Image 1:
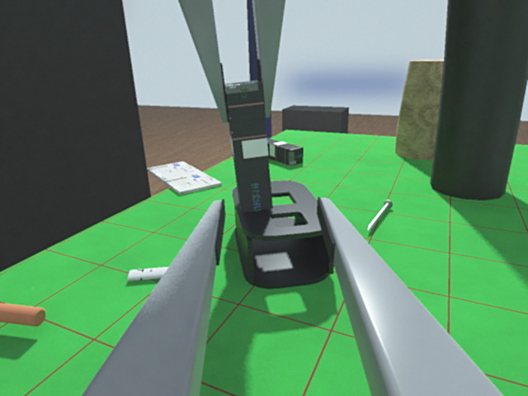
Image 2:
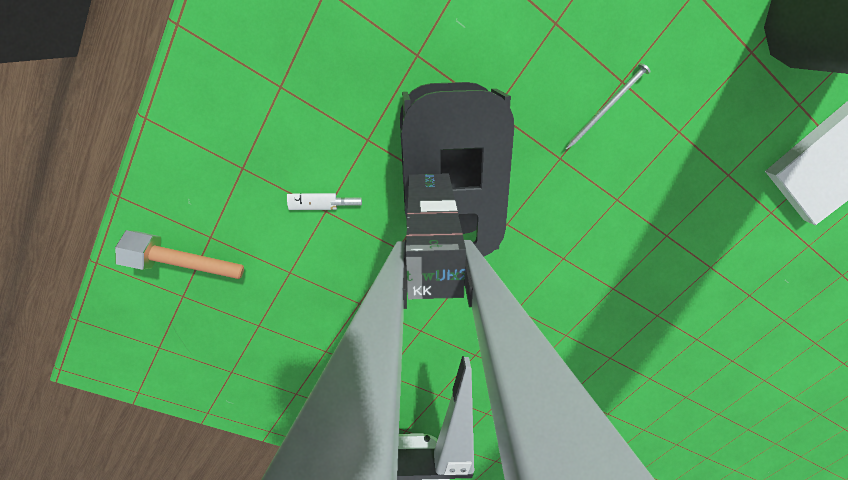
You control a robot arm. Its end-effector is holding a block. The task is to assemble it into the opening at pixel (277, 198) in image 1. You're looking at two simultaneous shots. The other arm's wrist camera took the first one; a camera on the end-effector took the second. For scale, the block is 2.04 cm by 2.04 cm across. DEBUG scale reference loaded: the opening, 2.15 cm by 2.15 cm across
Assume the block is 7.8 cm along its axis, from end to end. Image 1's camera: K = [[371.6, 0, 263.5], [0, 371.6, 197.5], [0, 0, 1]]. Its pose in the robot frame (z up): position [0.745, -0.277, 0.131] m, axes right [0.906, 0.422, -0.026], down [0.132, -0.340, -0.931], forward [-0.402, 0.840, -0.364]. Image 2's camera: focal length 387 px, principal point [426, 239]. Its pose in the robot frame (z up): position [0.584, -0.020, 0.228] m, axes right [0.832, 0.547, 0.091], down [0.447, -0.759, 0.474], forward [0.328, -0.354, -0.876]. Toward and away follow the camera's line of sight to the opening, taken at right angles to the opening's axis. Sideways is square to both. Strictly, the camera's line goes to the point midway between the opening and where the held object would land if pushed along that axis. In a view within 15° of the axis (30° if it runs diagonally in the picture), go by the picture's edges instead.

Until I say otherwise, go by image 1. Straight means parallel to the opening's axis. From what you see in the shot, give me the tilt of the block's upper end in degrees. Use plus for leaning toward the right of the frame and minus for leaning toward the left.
-4°
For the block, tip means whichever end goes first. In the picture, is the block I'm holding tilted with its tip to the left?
No
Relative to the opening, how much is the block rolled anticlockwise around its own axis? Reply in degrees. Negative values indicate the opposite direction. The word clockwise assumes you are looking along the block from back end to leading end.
-1
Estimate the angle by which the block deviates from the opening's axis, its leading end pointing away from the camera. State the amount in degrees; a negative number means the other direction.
1
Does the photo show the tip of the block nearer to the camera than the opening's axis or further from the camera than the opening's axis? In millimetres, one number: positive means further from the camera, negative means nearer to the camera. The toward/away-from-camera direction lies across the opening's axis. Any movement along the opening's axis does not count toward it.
-13.6
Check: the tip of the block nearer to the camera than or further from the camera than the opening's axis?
nearer
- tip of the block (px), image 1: [255, 204]
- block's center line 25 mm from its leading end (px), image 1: [251, 169]
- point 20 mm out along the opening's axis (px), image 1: [276, 171]
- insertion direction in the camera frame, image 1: [0.03, 0.93, 0.36]
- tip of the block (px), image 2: [429, 192]
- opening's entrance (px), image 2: [461, 170]
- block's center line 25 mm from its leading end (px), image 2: [430, 212]
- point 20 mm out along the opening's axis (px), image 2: [468, 183]
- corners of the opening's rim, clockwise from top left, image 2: [440, 150], [482, 148], [480, 188], [440, 190]
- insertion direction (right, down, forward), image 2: [-0.09, -0.47, 0.88]
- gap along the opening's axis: 1.4 mm
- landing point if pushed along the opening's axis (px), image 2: [429, 191]
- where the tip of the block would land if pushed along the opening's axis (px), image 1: [255, 206]
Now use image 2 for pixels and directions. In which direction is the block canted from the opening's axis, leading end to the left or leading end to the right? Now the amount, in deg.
right, 4°
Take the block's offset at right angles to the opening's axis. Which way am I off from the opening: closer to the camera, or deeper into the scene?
Deeper into the scene.
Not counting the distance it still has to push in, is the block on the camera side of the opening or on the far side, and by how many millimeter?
On the far side, 4.4 mm.
